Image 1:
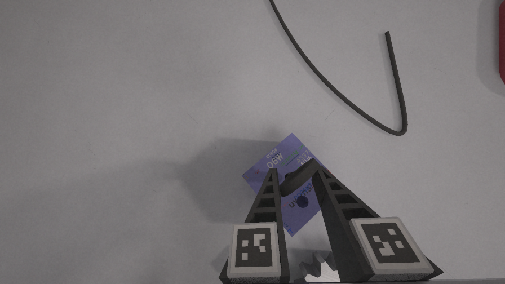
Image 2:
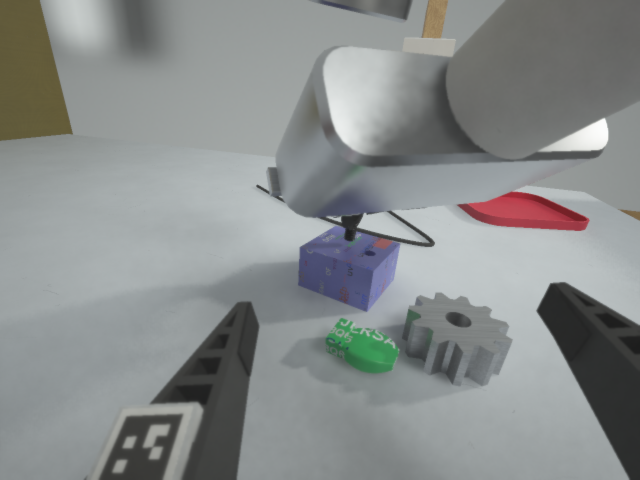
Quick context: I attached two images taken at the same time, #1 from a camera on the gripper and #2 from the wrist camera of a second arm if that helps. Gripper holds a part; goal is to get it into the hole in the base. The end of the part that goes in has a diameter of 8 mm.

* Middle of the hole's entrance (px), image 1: (302, 201)
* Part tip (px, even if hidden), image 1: (290, 178)
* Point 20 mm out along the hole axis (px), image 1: (309, 204)
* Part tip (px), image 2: (349, 239)
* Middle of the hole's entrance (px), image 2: (369, 253)
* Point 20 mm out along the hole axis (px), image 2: (373, 225)
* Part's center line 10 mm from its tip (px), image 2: (351, 225)
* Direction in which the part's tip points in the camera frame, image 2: [-0.12, 0.89, 0.45]
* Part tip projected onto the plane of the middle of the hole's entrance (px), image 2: (348, 244)
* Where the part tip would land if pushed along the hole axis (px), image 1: (289, 178)
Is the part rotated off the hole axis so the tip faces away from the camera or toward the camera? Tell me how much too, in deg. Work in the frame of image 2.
0.7° away
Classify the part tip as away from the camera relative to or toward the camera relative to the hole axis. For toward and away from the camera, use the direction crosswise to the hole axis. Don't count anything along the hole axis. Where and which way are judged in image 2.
Away
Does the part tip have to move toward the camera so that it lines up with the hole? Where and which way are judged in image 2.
Yes
